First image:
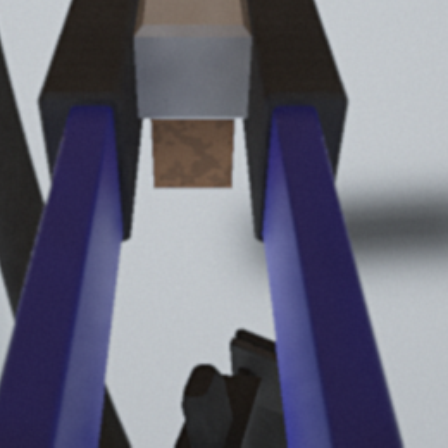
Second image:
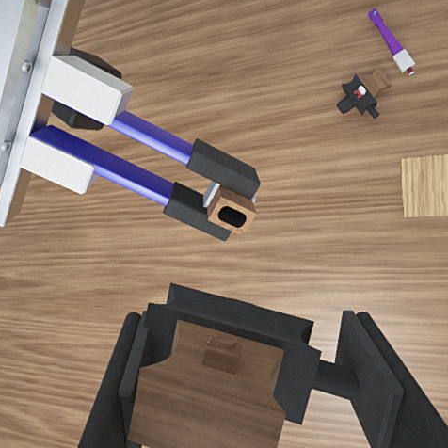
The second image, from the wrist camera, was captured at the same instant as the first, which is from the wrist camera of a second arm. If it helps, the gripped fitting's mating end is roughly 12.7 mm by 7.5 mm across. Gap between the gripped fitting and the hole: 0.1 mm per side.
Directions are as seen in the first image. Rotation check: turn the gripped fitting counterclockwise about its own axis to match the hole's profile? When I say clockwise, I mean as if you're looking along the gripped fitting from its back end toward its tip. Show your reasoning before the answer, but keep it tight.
Across its tip, its midline runs from (187, 378) to (212, 380)
Matched to the hole, that would run from (186, 381) to (212, 377)
So it's rolled about 17° counterclockwise
Final answer: no

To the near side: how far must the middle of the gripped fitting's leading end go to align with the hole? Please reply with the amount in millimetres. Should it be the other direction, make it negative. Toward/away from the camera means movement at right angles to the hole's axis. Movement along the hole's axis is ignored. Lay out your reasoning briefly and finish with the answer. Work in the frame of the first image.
The first image: tip at (199, 379), hole at (192, 149)
The second image: tip at (239, 310), hole at (232, 217)
Let g be the gap along the axis, d the offset away from the first image's camera, and s the offset to the right in the first image
s ≈ 1.6 mm
In the first image it looks 50.0 mm out along the axis: 0.73 g - 0.68 d + 0.01 s = 50.0
In the second image it looks 25.5 mm out along the axis: 0.44 g + 0.54 d - 0.72 s = 25.5
Solving: g = 65.1 mm, d = -3.7 mm
Final answer: -3.7

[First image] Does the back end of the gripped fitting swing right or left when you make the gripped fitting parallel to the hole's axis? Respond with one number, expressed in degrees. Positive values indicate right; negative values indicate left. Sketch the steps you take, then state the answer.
Tip at (199, 379)
10 mm back along its center line: (208, 417)
If it were straight, that would be at (199, 403)
The difference has a component of 9.3 px right
At about 4.41 px/mm, that's 9.3 / 4.41 = 2.1 mm
Its back end leans asin(2.1 / 10) = 12° that way, so its tip points left
Final answer: -12

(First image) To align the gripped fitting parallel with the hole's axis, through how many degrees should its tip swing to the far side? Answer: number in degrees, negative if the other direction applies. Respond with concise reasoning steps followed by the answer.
Tip at (199, 379)
10 mm back along its center line: (208, 417)
If it were straight, that would be at (199, 403)
The difference has a component of 15.6 px to the near side
At about 4.57 px/mm, that's 15.6 / 4.57 = 3.4 mm
Its back end leans asin(3.4 / 10) = 20° that way, so its tip points to the far side
Final answer: -20

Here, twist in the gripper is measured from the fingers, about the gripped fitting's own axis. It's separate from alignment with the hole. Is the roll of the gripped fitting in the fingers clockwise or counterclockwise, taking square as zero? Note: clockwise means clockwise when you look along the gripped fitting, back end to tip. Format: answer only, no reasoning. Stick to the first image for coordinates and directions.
clockwise
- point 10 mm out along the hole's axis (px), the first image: (192, 191)
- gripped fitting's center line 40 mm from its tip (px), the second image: (211, 400)
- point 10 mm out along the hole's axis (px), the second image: (234, 227)
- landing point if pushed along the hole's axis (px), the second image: (226, 210)
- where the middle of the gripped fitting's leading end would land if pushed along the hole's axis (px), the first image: (202, 166)

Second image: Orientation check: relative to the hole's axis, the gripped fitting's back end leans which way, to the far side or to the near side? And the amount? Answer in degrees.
near side, 22°

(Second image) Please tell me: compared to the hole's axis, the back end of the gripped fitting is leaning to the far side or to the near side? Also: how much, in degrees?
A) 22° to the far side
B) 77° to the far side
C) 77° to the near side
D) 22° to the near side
D
